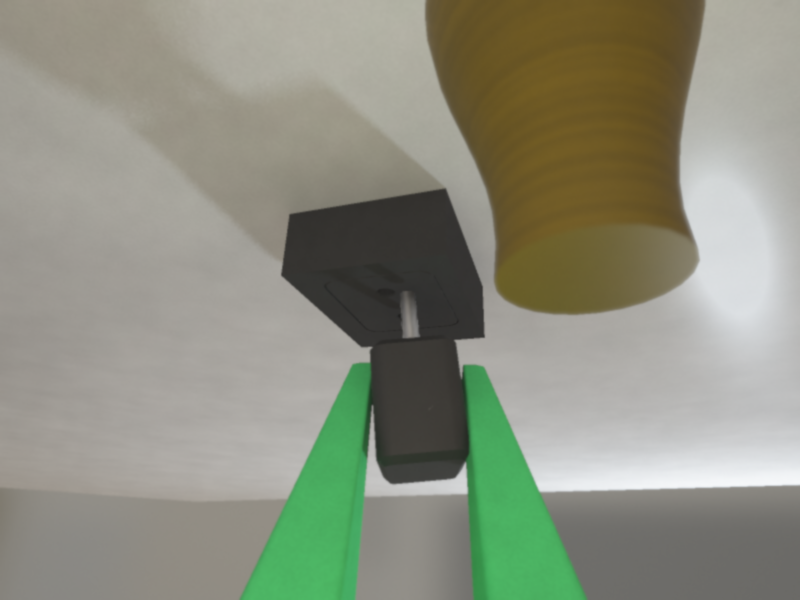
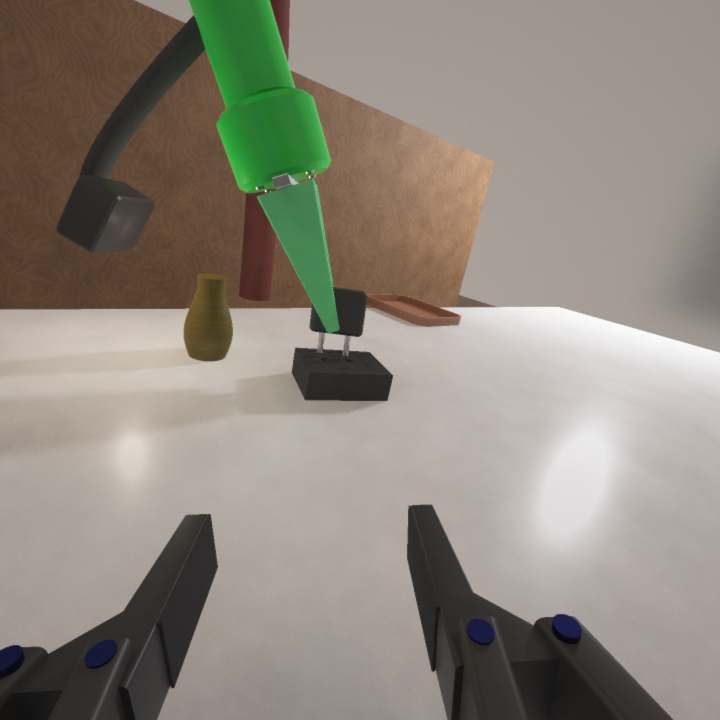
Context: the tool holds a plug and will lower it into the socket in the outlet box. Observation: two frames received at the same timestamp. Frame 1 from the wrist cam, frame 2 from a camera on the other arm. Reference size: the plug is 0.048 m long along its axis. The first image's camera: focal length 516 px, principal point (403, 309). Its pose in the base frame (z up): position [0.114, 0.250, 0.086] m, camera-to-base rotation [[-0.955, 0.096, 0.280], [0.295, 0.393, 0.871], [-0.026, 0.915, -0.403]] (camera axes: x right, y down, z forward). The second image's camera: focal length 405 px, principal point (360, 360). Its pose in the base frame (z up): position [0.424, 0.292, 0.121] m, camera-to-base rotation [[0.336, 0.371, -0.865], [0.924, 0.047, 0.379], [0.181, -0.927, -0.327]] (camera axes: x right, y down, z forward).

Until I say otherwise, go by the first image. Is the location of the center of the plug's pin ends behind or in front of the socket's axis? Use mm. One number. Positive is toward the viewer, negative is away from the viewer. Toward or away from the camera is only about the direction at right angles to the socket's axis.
4.1
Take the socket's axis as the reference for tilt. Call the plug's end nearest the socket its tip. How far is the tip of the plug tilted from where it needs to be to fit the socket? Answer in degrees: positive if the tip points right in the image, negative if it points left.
-6°
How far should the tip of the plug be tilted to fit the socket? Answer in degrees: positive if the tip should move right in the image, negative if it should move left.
+6°
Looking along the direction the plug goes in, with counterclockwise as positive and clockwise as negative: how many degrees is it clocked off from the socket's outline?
-16°
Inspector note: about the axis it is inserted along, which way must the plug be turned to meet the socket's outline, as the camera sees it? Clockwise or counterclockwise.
counterclockwise
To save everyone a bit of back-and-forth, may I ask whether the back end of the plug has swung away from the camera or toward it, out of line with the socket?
Toward
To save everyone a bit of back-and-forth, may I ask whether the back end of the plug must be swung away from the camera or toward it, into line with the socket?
Away
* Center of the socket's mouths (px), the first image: (395, 305)
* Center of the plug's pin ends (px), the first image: (407, 307)
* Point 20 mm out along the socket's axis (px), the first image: (393, 367)
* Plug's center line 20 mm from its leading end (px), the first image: (413, 370)
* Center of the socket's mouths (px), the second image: (337, 360)
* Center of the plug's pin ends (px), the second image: (332, 354)
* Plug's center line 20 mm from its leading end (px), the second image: (335, 328)
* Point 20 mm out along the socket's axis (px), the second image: (341, 334)
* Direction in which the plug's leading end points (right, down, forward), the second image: [-0.14, 0.96, 0.23]
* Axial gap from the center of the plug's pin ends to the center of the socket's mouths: 2.4 mm
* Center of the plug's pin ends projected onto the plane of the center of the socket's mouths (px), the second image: (332, 357)
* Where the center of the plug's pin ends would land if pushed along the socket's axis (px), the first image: (407, 300)
